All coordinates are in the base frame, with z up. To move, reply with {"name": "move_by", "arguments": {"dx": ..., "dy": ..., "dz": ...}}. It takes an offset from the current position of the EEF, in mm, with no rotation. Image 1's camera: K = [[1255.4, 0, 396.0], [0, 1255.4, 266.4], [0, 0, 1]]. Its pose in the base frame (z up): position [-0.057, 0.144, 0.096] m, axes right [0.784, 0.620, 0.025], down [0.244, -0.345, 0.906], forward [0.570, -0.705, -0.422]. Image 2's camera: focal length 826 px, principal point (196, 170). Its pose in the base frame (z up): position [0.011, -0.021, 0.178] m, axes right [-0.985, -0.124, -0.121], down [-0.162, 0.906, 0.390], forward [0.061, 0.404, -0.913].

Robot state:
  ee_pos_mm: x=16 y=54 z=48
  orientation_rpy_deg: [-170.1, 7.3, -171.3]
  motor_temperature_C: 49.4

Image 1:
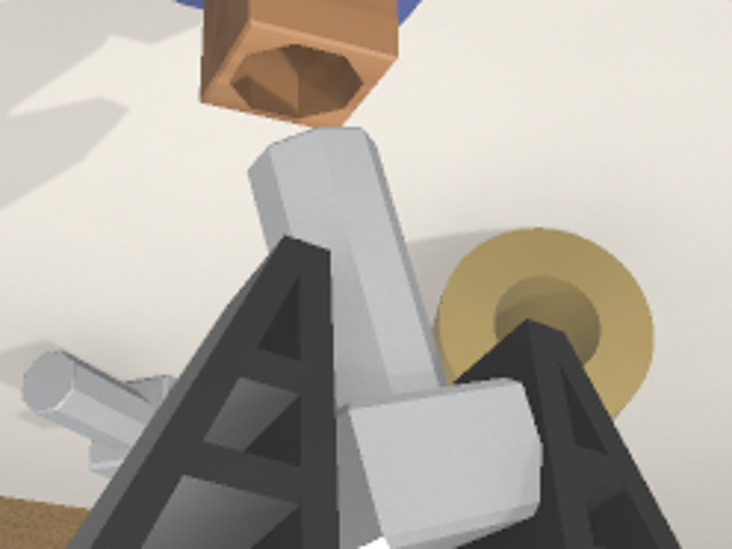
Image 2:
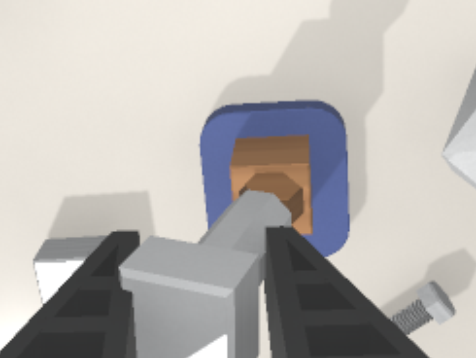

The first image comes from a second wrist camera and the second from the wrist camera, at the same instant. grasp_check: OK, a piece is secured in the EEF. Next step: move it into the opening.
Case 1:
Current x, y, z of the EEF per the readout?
x=16 y=54 z=48

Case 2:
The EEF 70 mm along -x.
{"name": "move_by", "arguments": {"dx": -70, "dy": 0, "dz": 0}}

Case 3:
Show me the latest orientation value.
[-170.1, 7.3, -171.3]

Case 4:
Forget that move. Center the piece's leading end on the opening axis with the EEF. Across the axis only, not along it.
{"name": "move_by", "arguments": {"dx": -2, "dy": 0, "dz": 0}}
